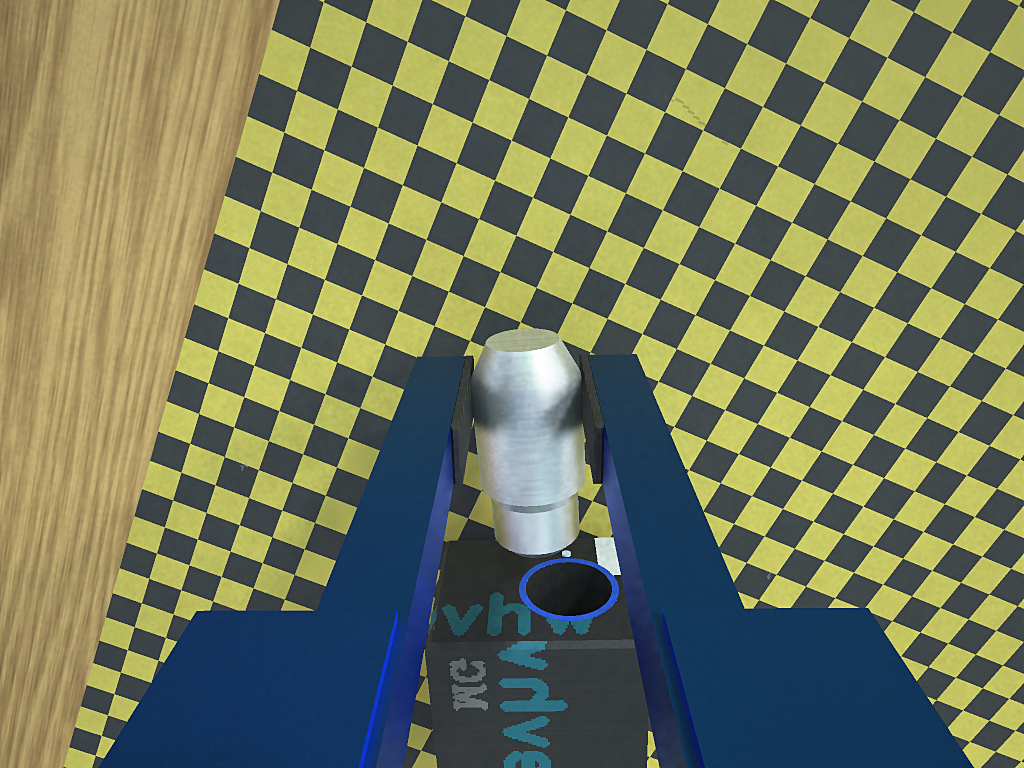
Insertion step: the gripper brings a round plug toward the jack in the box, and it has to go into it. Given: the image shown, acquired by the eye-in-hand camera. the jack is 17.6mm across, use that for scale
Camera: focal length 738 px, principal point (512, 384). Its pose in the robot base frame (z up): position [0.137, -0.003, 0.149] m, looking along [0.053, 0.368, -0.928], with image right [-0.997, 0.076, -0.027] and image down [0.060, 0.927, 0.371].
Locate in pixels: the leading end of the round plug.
(537, 540)

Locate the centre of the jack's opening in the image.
(568, 587)

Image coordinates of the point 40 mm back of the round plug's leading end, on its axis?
(523, 350)

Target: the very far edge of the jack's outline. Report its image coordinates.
(567, 562)

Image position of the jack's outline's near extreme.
(570, 616)

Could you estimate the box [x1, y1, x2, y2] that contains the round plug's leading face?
[508, 524, 567, 558]

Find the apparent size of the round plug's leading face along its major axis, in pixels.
59 px

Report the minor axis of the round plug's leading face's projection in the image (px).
33 px

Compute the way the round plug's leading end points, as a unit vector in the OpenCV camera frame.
[0.08, 0.93, 0.37]

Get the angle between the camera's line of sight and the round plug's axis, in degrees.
56 degrees

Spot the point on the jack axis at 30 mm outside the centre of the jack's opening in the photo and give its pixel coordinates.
(566, 456)

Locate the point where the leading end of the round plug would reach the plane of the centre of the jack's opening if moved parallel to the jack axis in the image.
(539, 588)

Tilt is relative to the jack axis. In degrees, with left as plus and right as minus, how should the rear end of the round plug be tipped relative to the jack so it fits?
-2°

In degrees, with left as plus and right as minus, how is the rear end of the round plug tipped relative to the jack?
+2°

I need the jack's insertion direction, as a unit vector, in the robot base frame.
[0.03, 1.00, 0.00]

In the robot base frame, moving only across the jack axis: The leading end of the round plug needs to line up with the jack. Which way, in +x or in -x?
-x

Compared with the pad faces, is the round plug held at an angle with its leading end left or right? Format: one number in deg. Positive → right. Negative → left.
3

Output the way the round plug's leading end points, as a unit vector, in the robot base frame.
[0.00, 1.00, 0.00]

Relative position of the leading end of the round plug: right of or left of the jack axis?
Left

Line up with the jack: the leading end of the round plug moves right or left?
Right

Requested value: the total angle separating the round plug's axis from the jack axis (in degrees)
2 degrees
